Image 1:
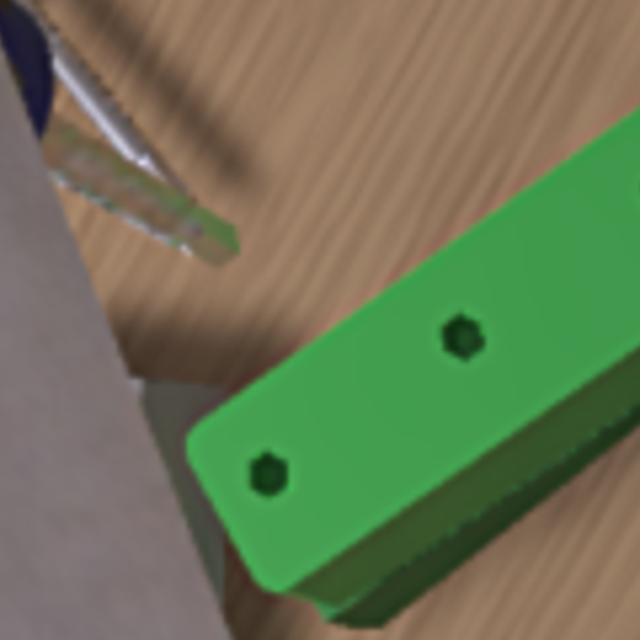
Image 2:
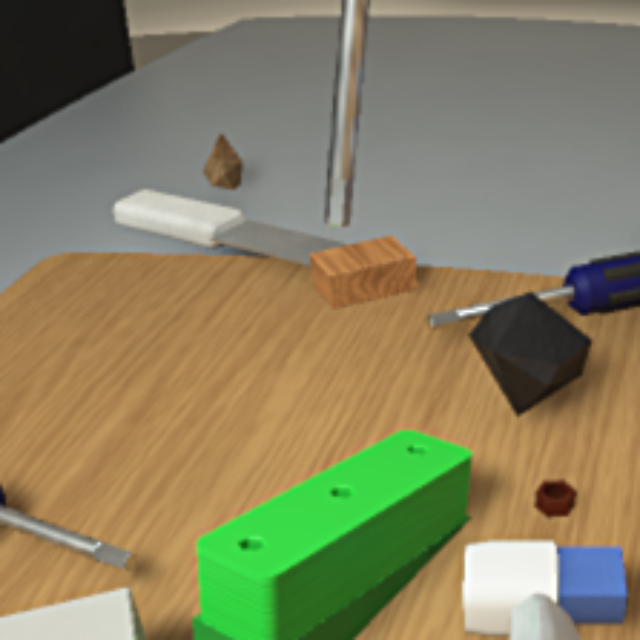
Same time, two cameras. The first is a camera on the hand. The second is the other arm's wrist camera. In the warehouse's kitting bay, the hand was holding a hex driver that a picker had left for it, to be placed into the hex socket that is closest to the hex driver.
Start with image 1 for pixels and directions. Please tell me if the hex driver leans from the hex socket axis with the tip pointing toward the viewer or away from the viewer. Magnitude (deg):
Away, 1 degree
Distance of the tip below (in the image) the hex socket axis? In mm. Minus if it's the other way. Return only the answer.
+5
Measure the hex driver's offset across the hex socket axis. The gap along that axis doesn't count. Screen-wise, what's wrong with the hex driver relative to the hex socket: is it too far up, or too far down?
It's too far down on the screen.
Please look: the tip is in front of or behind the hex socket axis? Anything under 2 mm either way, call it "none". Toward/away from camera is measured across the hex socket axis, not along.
Behind
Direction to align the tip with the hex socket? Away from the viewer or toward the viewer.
Toward
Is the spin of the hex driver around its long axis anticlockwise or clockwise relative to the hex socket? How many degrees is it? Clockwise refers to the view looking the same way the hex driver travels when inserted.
Unclear from this view: somewhere between 24 degrees clockwise and 5 degrees anticlockwise. I'd look again from closer, or from another side.
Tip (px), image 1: x=218, y=243
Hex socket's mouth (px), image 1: x=462, y=335
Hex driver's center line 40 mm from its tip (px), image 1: x=46, y=141
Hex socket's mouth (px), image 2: x=342, y=491
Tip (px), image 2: x=337, y=224
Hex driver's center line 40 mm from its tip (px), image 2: x=353, y=28
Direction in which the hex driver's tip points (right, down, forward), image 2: [-0.11, 0.87, 0.48]
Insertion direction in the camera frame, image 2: [-0.08, 0.87, 0.48]
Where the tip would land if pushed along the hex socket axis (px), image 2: x=326, y=500
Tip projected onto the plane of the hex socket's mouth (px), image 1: x=425, y=359
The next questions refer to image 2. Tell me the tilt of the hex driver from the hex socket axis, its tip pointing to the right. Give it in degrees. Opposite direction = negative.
-1
